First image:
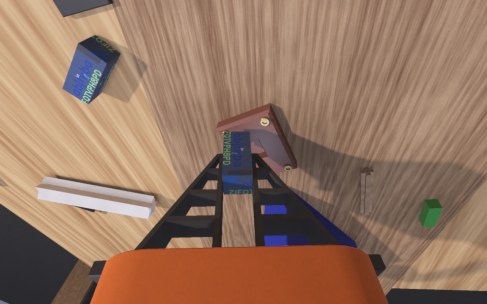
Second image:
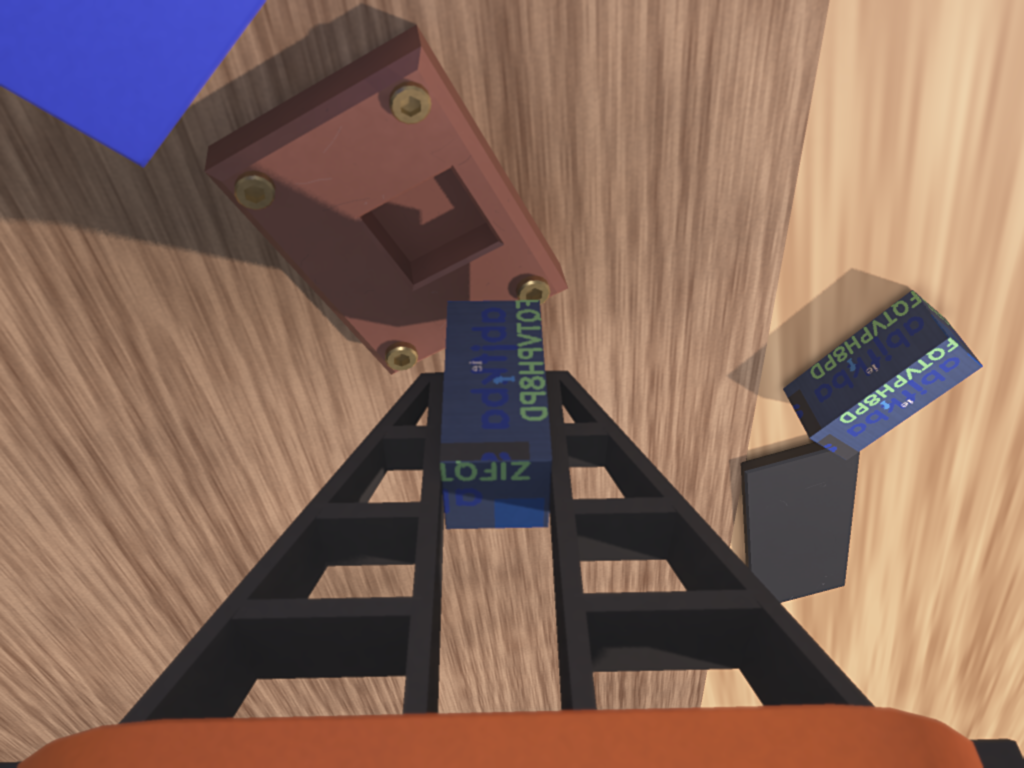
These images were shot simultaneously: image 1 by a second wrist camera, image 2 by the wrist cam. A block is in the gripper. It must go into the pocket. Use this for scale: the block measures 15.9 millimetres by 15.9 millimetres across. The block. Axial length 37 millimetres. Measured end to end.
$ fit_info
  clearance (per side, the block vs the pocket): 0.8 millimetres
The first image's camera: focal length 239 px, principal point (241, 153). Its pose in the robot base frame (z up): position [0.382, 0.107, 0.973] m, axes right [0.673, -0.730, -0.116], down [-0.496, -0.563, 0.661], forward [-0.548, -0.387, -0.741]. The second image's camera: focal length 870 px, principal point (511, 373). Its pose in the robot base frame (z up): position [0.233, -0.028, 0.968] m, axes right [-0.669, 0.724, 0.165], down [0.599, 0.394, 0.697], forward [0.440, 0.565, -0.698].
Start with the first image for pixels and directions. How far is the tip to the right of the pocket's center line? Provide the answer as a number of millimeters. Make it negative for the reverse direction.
-11

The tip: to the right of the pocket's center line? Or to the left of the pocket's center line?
left
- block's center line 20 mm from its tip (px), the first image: (237, 163)
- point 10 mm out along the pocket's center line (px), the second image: (437, 267)
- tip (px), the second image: (494, 334)
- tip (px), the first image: (237, 141)

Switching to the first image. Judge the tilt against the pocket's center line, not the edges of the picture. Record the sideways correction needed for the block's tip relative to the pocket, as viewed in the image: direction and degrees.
Right, 8.2°

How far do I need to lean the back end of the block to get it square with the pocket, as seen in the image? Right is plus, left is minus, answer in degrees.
-8.2°
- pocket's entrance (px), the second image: (431, 231)
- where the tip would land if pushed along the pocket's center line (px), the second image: (486, 301)
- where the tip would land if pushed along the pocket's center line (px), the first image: (238, 132)

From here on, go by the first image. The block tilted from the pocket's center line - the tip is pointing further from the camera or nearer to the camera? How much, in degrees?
nearer, 0.7°

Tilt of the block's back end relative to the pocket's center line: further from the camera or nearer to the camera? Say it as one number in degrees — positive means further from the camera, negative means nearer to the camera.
+0.7
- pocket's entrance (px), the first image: (251, 152)

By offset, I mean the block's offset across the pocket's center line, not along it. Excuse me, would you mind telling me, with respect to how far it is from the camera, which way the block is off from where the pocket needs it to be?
Too near the camera

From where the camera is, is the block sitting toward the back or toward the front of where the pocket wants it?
front

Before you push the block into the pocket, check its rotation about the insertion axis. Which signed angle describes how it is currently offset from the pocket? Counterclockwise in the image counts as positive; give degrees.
-26.7°

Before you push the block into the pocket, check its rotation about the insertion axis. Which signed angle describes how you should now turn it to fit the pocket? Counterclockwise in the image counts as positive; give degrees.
+26.7°
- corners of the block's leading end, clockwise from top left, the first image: (224, 131), (249, 131), (249, 150), (225, 150)
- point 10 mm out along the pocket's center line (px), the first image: (250, 161)
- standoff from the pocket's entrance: 9 mm

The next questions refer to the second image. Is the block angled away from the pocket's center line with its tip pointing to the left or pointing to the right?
right

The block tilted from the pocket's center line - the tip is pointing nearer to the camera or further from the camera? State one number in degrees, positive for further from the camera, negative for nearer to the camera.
+2.6

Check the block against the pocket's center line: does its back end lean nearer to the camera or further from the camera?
nearer
